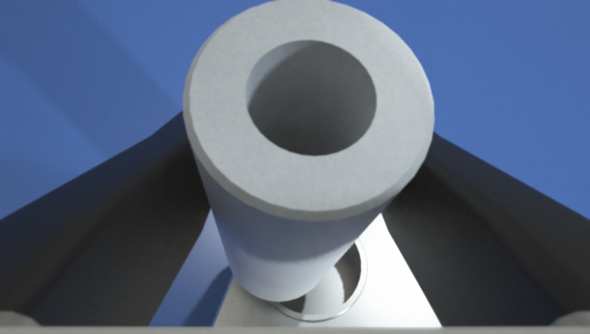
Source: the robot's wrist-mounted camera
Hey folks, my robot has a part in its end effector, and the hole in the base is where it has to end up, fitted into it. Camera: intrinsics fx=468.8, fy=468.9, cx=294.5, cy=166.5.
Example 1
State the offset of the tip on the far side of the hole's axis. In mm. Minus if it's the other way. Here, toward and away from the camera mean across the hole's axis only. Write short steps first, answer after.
Tip at (278, 248), hole at (311, 263)
Gap along the axis ≈ 9.3 mm
Pushed straight in, it lands at (279, 257)
Its miss has a component of 6.2 px away from the camera
Scale that way ≈ 2.62 px/mm
Offset = 6.2 / 2.62 = 2.4 mm
=> 2.4
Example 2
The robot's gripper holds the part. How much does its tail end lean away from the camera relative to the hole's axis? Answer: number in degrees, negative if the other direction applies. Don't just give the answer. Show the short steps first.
Tip at (278, 248)
50 mm back along its center line: (287, 208)
If it were straight, that would be at (273, 181)
The difference has a component of 25.8 px toward the camera
At about 3.49 px/mm, that's 25.8 / 3.49 = 7.4 mm
Its tail end leans asin(7.4 / 50) = 9° that way, so its tip points away from the camera
=> -9
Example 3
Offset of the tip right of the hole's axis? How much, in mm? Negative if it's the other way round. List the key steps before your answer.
Tip at (278, 248), hole at (311, 263)
Gap along the axis ≈ 9.3 mm
Pushed straight in, it lands at (279, 257)
Its miss has a component of 31.8 px left
Scale that way ≈ 2.72 px/mm
Offset = 31.8 / 2.72 = 11.7 mm
=> -11.7
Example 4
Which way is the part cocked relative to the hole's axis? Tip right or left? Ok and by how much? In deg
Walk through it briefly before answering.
Tip at (278, 248)
50 mm back along its center line: (287, 208)
If it were straight, that would be at (273, 181)
The difference has a component of 14.8 px right
At about 3.9 px/mm, that's 14.8 / 3.9 = 3.8 mm
Its tail end leans asin(3.8 / 50) = 4° that way, so its tip points left
=> Left, 4°
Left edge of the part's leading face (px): (227, 247)
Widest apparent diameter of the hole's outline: 101 px
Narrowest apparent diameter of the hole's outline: 97 px
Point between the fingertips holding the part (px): (294, 156)
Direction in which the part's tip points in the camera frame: [-0.08, 0.36, 0.93]
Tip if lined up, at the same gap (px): (312, 254)
